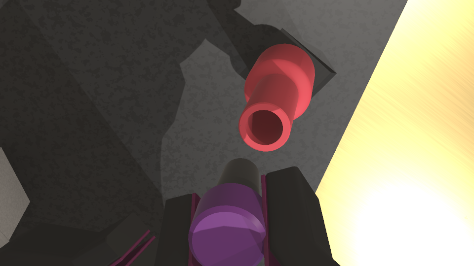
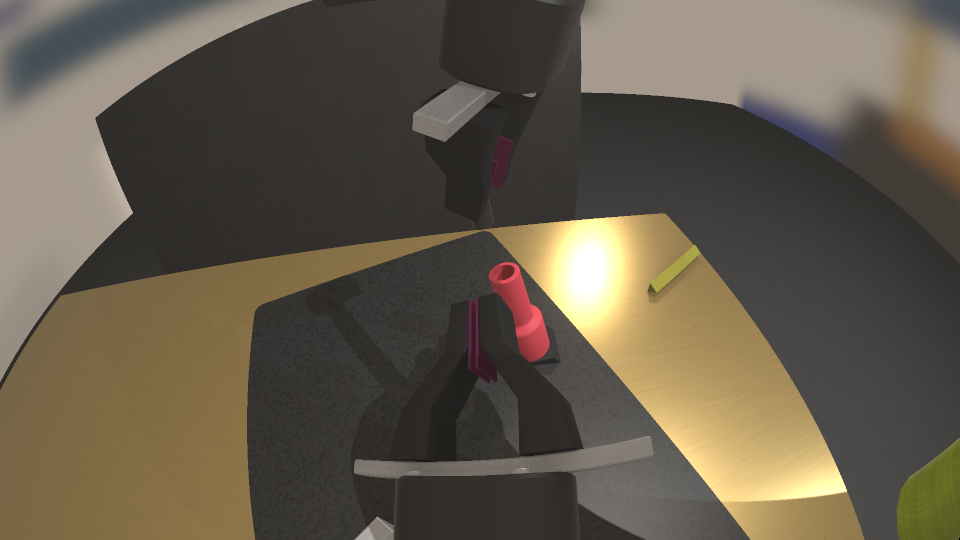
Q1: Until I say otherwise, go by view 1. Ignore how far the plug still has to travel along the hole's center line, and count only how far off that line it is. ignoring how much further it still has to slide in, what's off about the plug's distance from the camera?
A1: it's too far

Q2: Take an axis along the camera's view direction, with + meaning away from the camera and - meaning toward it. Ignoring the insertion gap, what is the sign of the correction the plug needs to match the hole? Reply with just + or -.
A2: -

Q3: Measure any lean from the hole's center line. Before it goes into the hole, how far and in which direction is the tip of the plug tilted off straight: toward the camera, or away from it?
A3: 4° away from the camera

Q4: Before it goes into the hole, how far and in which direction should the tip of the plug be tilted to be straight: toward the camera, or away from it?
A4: 4° toward the camera

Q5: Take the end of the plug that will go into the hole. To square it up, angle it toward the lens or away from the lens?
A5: Toward the lens

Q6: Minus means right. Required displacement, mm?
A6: -1.4 mm

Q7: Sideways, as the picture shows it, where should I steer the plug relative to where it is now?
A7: Further right

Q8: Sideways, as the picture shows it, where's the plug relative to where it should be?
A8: Too far left

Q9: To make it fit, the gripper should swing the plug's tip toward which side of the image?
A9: Right

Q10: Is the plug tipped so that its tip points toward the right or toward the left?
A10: Its tip points toward the left.

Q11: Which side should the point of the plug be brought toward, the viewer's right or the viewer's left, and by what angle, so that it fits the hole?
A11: The viewer's right, 4°
